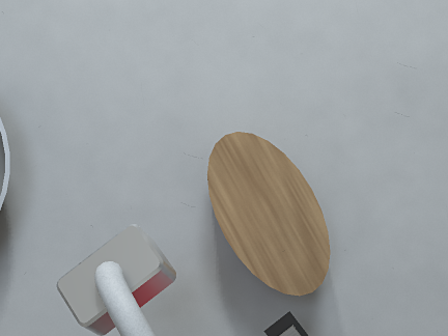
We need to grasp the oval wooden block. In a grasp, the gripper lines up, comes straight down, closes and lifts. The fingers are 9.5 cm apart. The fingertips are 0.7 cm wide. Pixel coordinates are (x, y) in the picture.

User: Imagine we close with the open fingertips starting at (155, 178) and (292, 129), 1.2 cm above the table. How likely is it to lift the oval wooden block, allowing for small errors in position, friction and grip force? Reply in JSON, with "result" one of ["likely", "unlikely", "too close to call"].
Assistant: {"result": "too close to call"}
